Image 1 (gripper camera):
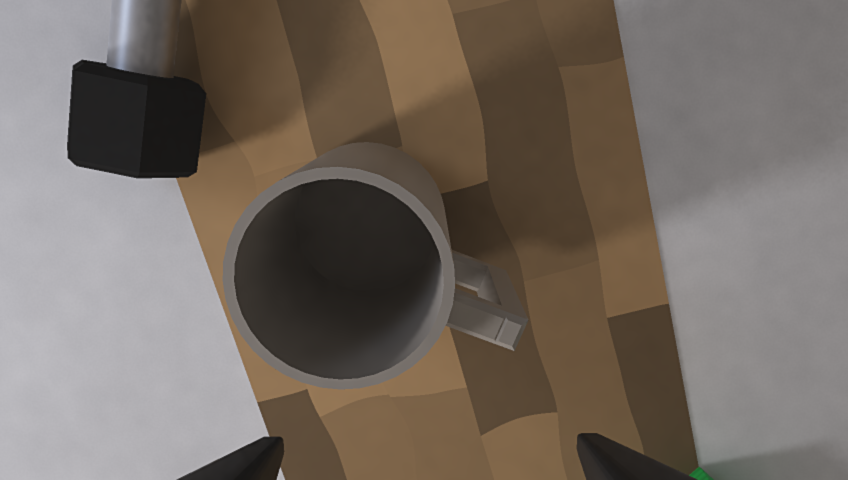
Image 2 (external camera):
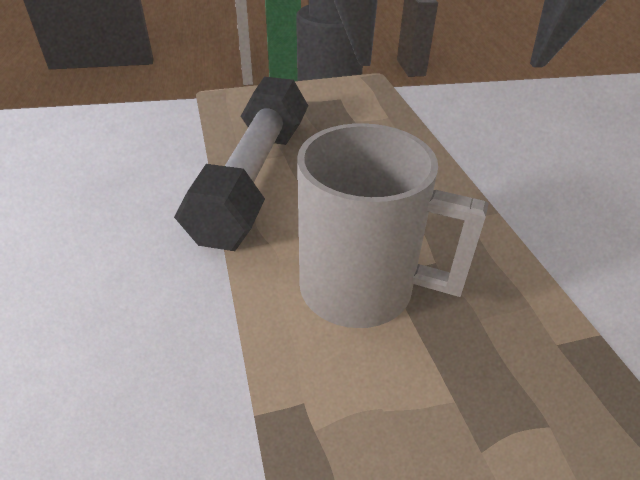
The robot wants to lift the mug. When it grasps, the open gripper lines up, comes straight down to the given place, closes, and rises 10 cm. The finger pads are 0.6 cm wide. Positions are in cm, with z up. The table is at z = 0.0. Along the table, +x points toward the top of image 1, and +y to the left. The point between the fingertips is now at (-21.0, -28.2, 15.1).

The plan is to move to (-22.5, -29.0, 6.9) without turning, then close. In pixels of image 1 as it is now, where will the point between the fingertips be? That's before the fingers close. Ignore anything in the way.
(449, 353)

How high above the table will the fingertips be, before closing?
6.9 cm

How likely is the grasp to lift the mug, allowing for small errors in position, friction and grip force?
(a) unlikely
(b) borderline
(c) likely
a

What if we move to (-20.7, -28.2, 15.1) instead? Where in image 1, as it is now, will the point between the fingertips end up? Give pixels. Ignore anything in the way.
(430, 433)

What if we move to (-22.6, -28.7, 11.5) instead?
(445, 422)

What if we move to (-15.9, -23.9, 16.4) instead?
(194, 230)
